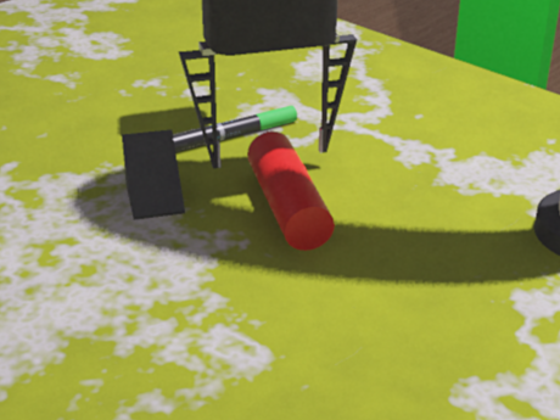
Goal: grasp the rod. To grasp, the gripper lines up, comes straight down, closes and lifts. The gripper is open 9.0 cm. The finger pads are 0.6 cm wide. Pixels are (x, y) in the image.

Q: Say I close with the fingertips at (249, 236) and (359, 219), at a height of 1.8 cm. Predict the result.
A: It's held firmly, and lifts cleanly.
